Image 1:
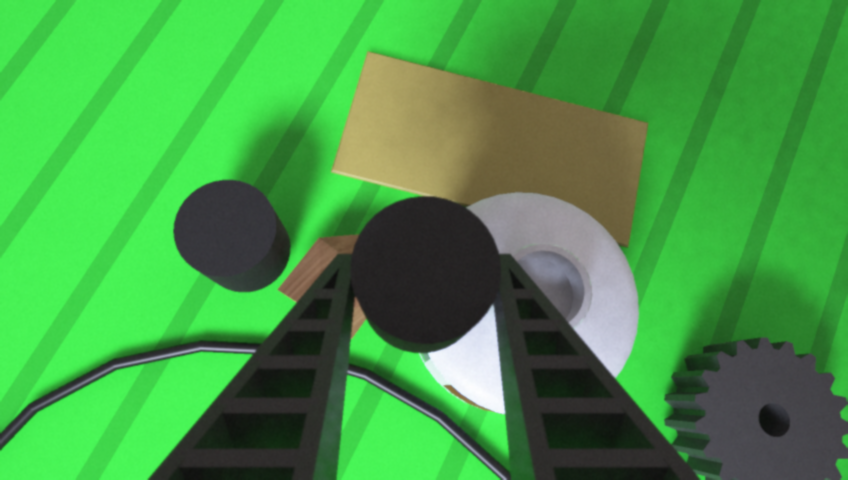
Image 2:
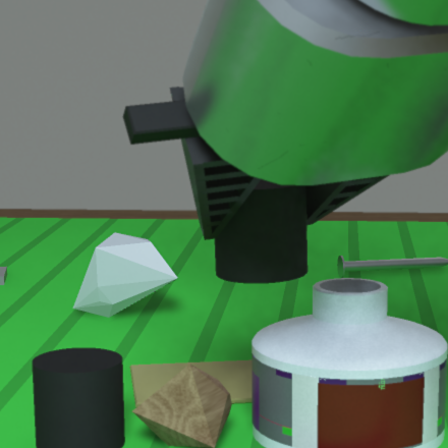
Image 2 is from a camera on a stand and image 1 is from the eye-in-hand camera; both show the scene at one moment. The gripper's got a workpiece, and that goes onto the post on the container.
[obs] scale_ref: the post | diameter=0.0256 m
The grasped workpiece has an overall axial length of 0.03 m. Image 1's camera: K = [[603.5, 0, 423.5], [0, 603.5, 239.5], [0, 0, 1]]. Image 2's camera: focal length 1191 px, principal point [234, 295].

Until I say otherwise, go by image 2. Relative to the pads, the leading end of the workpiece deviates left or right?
left
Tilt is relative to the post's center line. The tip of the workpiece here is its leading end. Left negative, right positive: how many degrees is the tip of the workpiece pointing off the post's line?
2°
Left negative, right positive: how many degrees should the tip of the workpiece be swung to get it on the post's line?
-2°
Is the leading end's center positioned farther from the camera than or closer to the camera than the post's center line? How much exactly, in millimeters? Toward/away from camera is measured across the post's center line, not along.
16.1 mm closer
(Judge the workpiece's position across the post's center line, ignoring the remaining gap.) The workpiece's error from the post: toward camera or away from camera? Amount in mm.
Toward camera, 16.1 mm.
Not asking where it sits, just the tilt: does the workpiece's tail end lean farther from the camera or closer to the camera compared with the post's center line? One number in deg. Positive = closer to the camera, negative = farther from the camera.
1
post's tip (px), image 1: [545, 289]
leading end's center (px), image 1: [421, 291]
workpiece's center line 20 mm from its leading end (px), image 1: [424, 277]
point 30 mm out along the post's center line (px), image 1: [581, 266]
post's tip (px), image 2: [350, 285]
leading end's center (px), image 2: [261, 273]
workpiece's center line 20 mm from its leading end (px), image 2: [259, 213]
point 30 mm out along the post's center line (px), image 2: [351, 198]
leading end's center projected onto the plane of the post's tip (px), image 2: [261, 296]
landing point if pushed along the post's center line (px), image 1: [419, 296]
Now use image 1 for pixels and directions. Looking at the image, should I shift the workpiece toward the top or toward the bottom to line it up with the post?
Shift it toward the top of the image.
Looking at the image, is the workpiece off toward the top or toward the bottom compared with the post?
It's off toward the bottom of the image.
